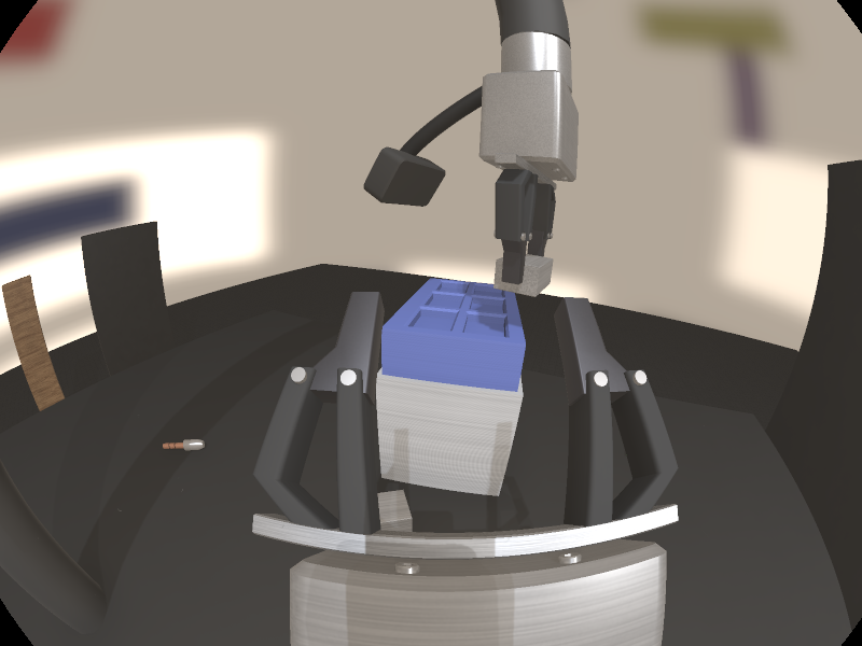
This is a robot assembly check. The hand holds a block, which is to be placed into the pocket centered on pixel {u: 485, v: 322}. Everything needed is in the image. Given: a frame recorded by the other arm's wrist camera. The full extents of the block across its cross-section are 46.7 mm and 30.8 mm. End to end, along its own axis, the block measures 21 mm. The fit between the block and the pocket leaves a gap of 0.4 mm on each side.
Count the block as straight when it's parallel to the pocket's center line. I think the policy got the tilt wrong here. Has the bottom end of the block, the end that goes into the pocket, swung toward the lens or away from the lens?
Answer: away
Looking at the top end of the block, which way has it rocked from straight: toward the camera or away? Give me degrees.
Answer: Toward the camera, 2°
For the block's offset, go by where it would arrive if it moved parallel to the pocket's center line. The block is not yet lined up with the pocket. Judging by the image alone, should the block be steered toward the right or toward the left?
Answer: Toward the left
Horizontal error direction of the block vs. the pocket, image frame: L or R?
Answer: R
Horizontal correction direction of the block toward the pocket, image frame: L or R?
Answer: L
